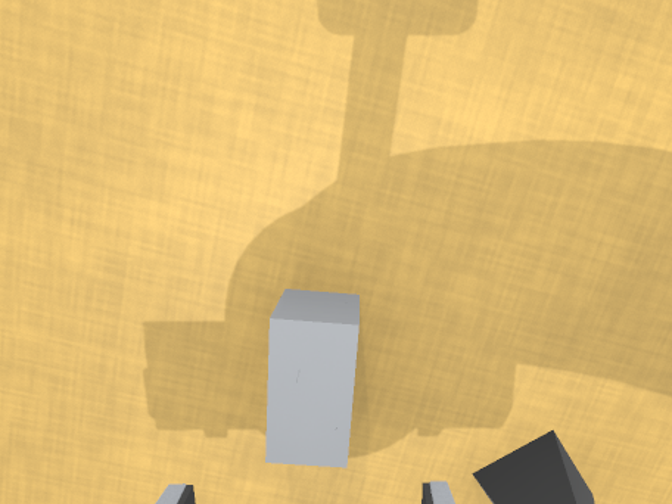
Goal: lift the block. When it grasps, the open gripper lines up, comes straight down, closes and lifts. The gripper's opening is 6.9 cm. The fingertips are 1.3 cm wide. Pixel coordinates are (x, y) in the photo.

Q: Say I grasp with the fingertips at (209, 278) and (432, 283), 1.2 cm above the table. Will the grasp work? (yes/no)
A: no
